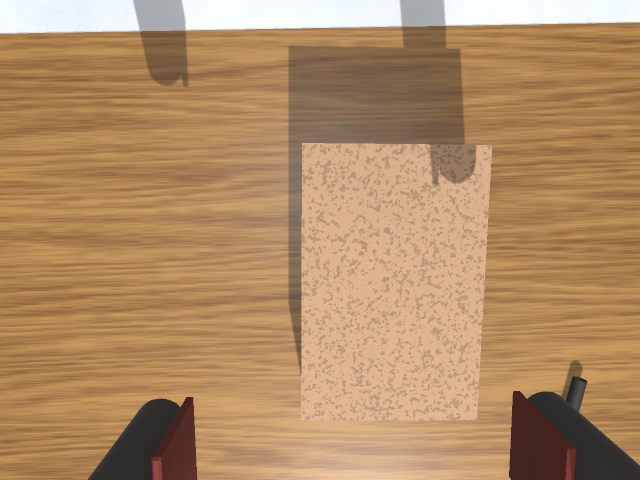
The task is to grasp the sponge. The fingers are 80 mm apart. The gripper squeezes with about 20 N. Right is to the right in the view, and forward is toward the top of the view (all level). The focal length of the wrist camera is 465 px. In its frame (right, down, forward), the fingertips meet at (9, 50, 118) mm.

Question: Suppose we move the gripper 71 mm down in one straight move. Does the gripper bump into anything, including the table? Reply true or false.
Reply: true
